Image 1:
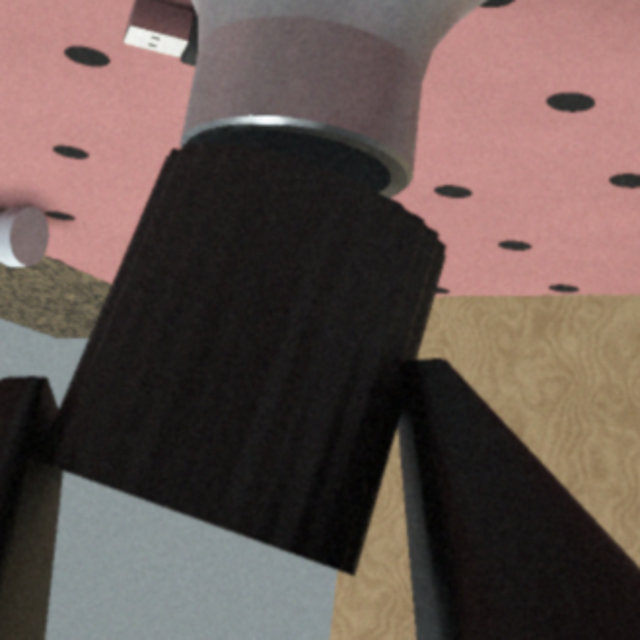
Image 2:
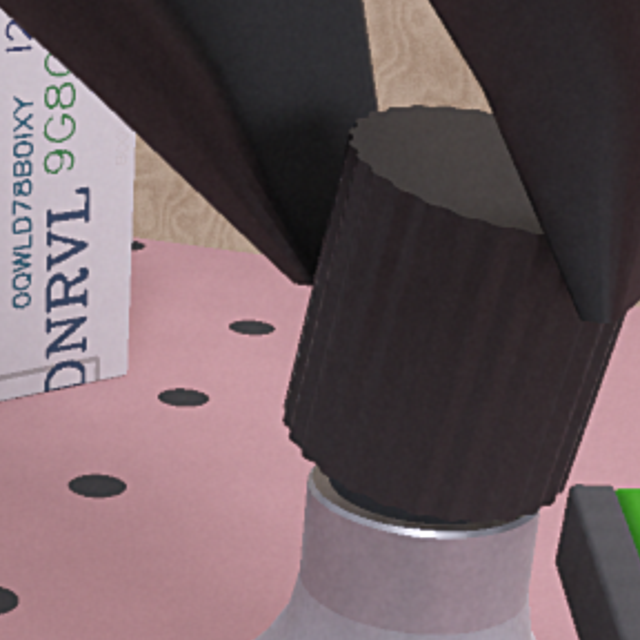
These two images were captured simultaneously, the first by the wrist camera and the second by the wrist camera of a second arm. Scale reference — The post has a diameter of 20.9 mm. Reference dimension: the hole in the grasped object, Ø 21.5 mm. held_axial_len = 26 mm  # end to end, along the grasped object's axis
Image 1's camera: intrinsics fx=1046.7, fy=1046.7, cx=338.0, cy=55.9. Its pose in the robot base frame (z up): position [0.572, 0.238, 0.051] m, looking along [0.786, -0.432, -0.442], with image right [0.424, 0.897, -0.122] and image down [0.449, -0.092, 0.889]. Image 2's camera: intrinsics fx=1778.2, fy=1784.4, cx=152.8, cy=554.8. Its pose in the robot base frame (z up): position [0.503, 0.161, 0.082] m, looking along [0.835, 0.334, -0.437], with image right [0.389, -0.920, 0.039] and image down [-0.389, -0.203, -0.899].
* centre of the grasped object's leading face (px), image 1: (304, 211)
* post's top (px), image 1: (295, 168)
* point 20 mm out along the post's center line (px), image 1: (260, 401)
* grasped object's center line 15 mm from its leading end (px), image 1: (244, 378)
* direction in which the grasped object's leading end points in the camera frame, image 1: [0.31, -0.85, 0.42]
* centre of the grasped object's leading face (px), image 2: (424, 440)
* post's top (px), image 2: (424, 483)
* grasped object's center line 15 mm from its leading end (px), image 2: (469, 289)
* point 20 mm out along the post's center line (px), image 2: (449, 266)
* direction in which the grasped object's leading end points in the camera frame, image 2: [-0.17, 0.82, 0.55]
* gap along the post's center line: 4 mm
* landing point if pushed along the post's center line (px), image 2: (420, 477)
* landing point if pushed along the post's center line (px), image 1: (309, 173)
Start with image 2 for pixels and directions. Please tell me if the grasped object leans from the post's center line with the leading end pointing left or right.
left
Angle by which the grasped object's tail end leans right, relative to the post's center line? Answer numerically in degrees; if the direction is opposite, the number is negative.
9
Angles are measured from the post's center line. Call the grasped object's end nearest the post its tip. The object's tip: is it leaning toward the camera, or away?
away
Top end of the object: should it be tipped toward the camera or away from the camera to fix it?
away
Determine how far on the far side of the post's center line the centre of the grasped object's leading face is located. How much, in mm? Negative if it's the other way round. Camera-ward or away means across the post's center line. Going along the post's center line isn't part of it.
1
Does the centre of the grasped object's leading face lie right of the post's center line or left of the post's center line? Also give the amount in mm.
0 mm
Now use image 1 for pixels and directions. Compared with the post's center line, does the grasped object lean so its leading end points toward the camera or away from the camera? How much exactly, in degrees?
toward, 1°
